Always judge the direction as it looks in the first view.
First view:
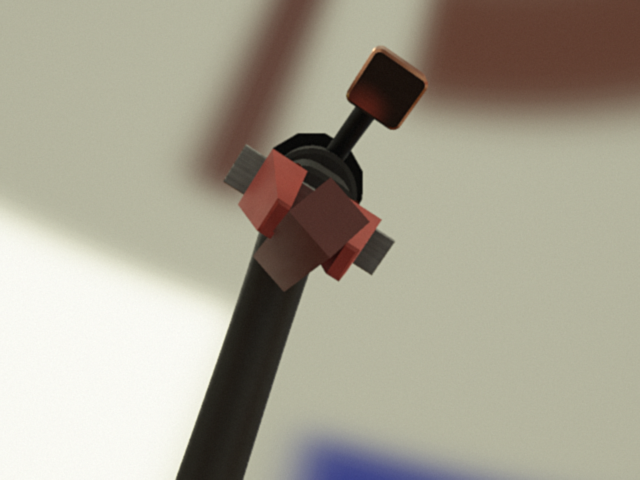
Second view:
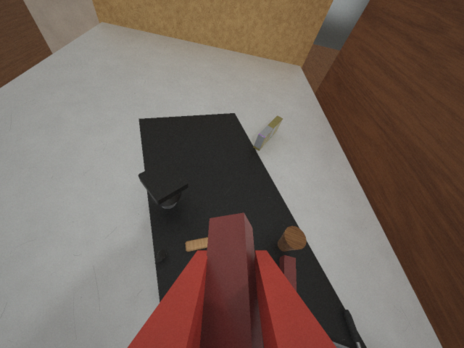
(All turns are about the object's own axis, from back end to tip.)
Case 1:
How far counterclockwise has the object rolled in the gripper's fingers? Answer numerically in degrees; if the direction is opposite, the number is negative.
-18
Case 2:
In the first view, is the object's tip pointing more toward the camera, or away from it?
toward
